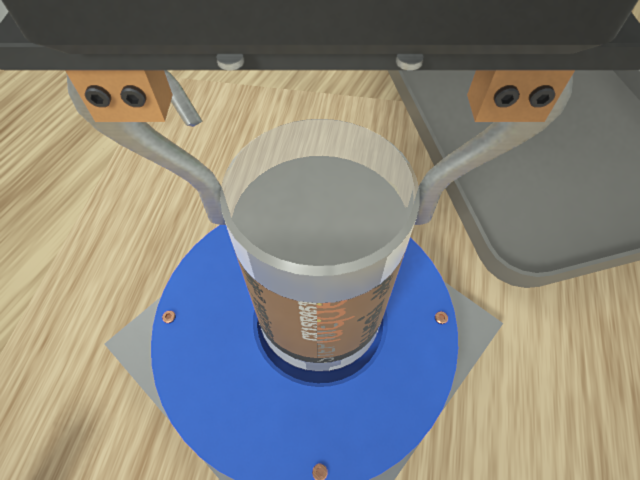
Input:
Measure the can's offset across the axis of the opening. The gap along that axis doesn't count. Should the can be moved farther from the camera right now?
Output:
No
